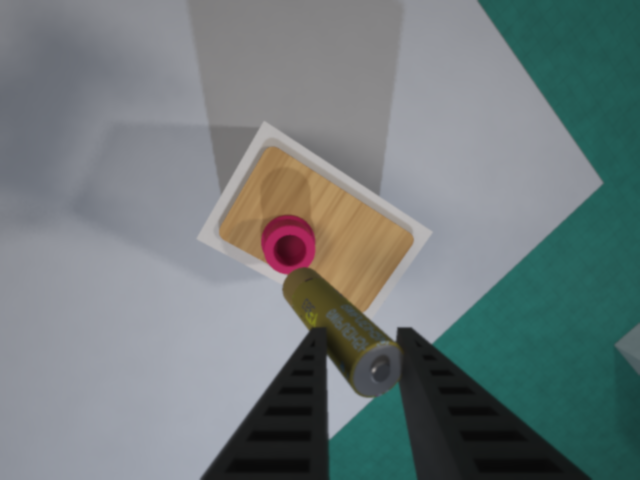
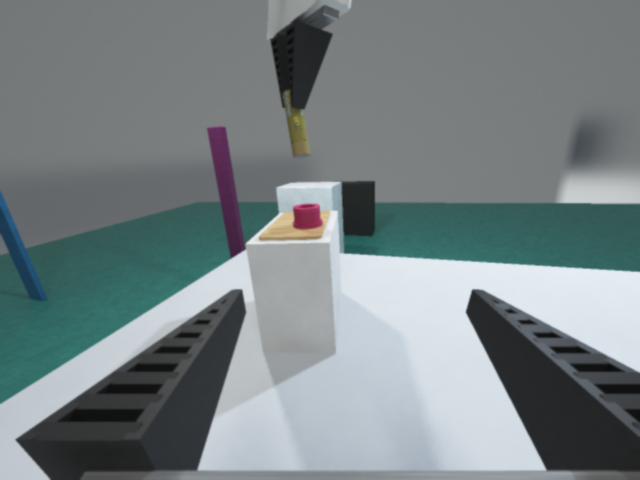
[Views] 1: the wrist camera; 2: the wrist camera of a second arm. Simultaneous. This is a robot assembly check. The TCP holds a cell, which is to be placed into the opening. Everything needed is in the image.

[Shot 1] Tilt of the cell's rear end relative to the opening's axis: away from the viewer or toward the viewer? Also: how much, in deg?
Away, 3°
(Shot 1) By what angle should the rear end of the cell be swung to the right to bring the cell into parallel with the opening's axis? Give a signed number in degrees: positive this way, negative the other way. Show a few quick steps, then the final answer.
Leading end at x=301, y=286
50 mm back along its center line: x=354, y=344
If it were straight, that would be at x=315, y=348
The difference has a component of 40.2 px to the right
At about 3.17 px/mm, that's 40.2 / 3.17 = 12.7 mm
Its rear end leans asin(12.7 / 50) = 15° that way, so its leading end points to the left
Final answer: -15
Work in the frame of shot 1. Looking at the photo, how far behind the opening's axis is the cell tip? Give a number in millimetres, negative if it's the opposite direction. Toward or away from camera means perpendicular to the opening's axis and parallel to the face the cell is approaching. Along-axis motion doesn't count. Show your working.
Shot 1: leading end at x=301, y=286, opening at x=289, y=250
Shot 2: leading end at x=301, y=156, opening at x=306, y=205
Let g be the gap along the axis, d the offset away from shot 1's camera, and s the offset to the right in shot 1
s ≈ 2.4 mm
In shot 1 it looks 16.4 mm out along the axis: 0.29 g + 0.96 d - 0.02 s = 16.4
In shot 2 it looks 51.9 mm out along the axis: 0.98 g + 0.1 d + 0.17 s = 51.9
Solving: g = 52.4 mm, d = 1.3 mm
Final answer: 1.3
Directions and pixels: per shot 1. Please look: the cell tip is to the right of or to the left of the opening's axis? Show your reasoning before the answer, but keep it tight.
Leading end at x=301, y=286, opening at x=289, y=250
Gap along the axis ≈ 52.4 mm
Pushed straight in, it lands at x=294, y=251
Its miss has a component of 4.2 px to the right
Scale that way ≈ 1.74 px/mm
Offset = 4.2 / 1.74 = 2.4 mm
Final answer: Right
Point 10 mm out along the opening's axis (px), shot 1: x=290, y=256
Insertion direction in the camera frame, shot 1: [-0.14, -0.28, 0.95]
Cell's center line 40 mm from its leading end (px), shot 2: x=295, y=117
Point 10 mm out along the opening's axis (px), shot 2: x=305, y=196
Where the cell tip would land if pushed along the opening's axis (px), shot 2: x=306, y=205
